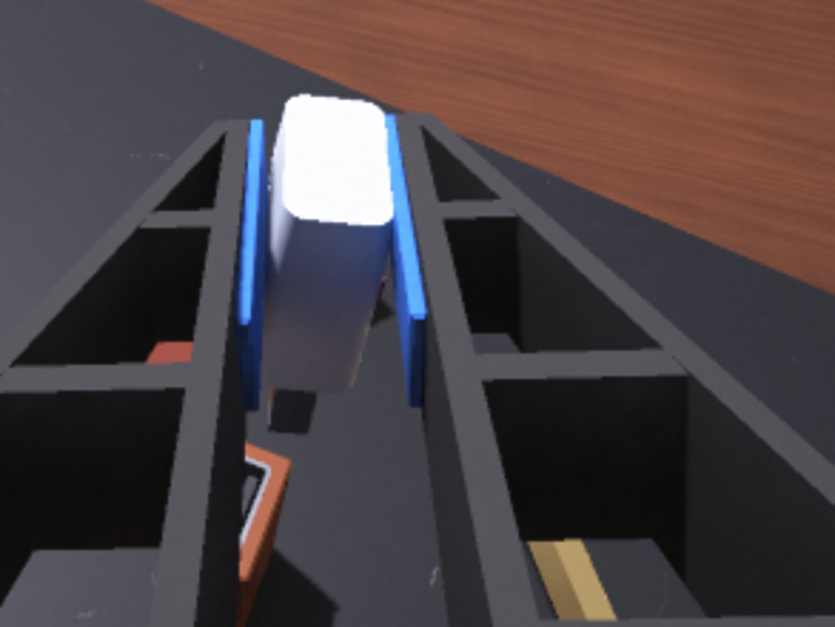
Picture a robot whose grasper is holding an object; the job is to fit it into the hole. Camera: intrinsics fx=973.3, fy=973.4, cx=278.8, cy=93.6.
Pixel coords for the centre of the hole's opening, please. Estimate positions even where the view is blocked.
[235, 502]
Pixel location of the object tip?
[288, 387]
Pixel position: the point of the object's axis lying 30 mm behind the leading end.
[327, 198]
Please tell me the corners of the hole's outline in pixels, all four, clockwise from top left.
[235, 457], [267, 469], [234, 552], [200, 538]
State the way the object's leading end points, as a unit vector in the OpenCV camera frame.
[-0.12, 0.78, 0.62]
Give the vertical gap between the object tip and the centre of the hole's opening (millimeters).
28 mm
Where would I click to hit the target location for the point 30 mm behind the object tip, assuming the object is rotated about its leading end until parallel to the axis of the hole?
[327, 198]
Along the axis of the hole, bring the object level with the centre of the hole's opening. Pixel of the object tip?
[262, 512]
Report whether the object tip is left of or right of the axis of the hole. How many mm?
Right, 4 mm
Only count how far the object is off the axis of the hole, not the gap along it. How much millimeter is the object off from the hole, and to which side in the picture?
4 mm to the right
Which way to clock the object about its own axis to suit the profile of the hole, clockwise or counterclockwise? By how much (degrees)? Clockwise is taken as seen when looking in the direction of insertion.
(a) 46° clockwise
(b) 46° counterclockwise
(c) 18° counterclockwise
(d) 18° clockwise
d
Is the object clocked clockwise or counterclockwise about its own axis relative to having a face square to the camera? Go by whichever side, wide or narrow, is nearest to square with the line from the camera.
Counterclockwise
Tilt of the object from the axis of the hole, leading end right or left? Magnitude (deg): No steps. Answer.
0°
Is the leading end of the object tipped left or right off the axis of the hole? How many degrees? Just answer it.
0°
